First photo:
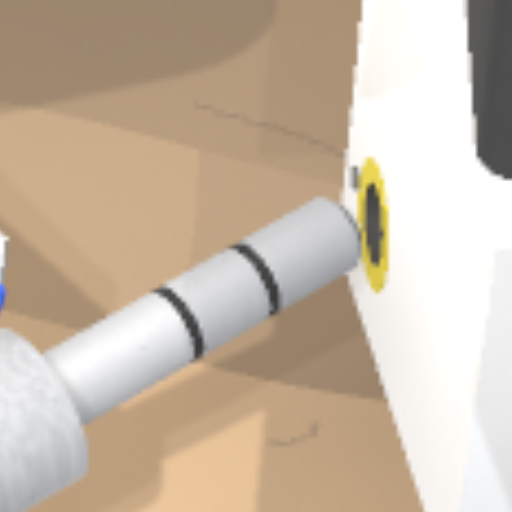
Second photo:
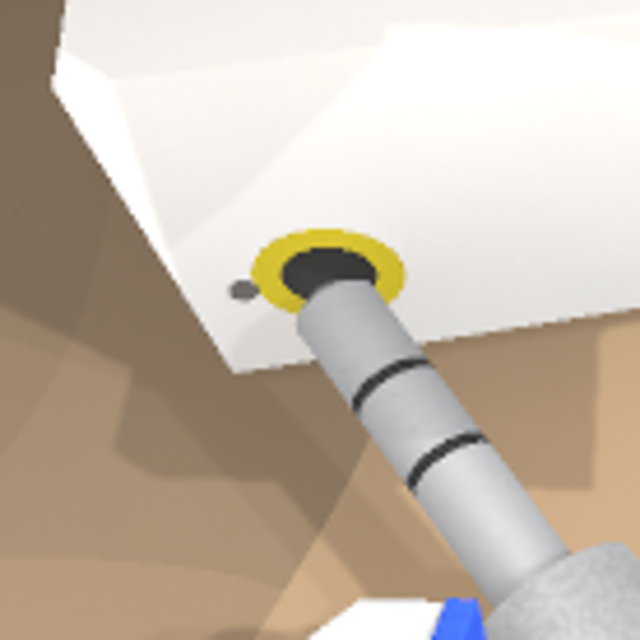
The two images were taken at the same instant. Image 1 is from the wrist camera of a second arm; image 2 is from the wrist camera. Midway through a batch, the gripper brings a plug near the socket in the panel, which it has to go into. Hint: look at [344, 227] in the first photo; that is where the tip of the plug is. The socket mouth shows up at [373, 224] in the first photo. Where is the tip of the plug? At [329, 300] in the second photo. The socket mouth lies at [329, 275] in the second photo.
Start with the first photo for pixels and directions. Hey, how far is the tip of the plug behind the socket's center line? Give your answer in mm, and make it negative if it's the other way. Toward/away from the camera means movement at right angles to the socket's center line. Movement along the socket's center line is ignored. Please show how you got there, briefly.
The first photo: leading end at [344, 227], socket at [373, 224]
The second photo: leading end at [329, 300], socket at [329, 275]
Let g be the gap along the axis, d the offset away from the first photo's camera, and s the offset downward in the first photo
s ≈ 0.1 mm
In the first photo it looks 2.3 mm out along the axis: 0.98 g + 0.22 d = 2.3
In the second photo it looks 0.0 mm across the axis (right is positive): -0.57 d + 0.82 s = 0.0
Solving: g = 2.3 mm, d = 0.1 mm
Answer: 0.1
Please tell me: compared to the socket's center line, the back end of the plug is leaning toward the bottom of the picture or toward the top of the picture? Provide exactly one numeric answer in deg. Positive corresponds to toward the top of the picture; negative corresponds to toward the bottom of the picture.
-24
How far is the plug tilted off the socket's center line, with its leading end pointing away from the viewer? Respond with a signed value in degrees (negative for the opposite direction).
17
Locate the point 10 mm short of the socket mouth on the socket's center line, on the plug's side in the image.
[249, 231]
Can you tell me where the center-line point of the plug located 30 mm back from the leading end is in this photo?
[37, 404]
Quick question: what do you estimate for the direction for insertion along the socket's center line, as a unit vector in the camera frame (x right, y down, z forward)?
[0.99, -0.05, 0.16]
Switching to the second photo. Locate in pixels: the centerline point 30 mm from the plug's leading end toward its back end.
[550, 605]
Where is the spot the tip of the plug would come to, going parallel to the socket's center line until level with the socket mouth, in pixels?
[330, 276]
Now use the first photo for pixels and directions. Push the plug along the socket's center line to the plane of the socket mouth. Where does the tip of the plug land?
[373, 225]
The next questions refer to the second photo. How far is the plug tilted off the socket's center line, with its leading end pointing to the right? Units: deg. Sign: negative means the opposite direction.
-29
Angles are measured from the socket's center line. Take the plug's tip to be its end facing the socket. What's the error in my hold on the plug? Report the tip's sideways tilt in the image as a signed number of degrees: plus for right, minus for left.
-29°
